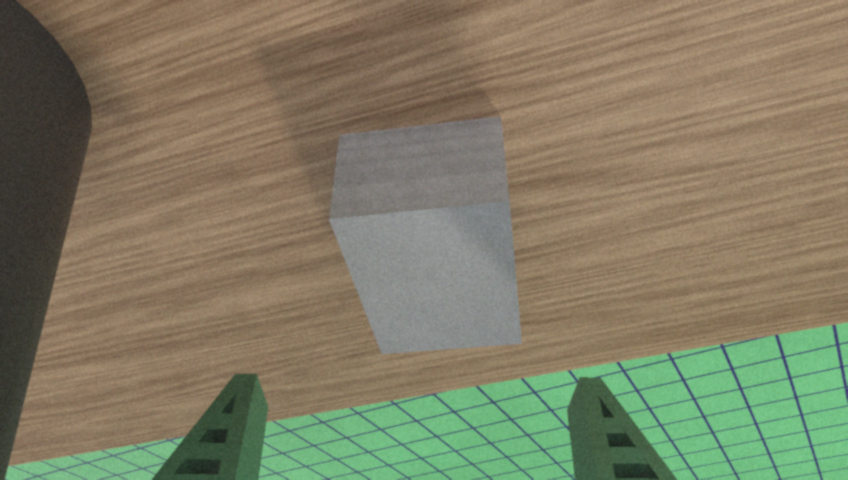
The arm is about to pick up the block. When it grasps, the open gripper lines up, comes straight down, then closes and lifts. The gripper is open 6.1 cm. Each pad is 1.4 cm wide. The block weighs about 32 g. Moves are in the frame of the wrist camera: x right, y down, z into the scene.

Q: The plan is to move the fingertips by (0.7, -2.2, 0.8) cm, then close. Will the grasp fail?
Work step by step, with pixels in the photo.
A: Open fingertips: (307, 277) and (600, 281)
Their height above the table: 2.0 cm
Way in: clear.
The fingers overlap it by 0.3 cm from their tips.
Width at the pads: 3.4 cm
Once gripped, the pads press on it about 5° from head-on.
Weight: about 32 g
Center of mass: (436, 245), 0.1 cm horizontally from the middle of where it's gripped
The pads can hold that.
Answer: No
